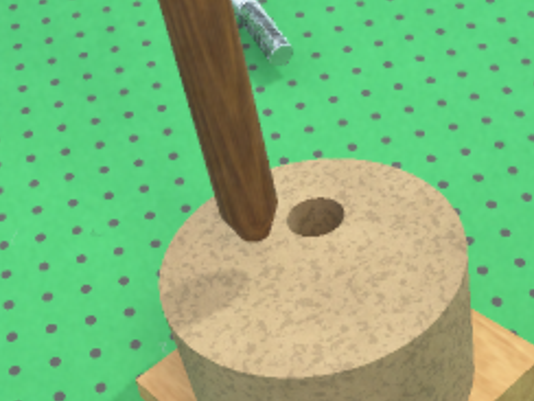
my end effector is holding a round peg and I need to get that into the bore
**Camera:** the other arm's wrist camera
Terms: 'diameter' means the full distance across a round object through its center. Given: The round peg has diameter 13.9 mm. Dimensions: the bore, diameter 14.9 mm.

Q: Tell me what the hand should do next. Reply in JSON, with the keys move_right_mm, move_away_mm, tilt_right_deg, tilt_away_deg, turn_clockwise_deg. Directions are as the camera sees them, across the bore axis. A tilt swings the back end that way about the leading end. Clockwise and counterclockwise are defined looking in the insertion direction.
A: {"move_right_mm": 15.3, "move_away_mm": 13.4, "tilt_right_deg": 0, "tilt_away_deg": 0, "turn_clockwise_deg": 0}
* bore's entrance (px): (315, 216)
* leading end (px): (255, 231)
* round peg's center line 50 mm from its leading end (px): (208, 51)
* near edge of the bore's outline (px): (320, 235)
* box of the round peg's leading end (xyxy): [239, 220, 270, 242]
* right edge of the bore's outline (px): (344, 210)
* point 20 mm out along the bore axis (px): (303, 155)
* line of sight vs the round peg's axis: 49 degrees
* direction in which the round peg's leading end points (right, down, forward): [0.20, 0.71, 0.67]
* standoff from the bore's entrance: 11.4 mm
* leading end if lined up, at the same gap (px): (308, 182)
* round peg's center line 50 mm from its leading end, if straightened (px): (208, 51)
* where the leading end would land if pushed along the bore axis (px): (264, 265)
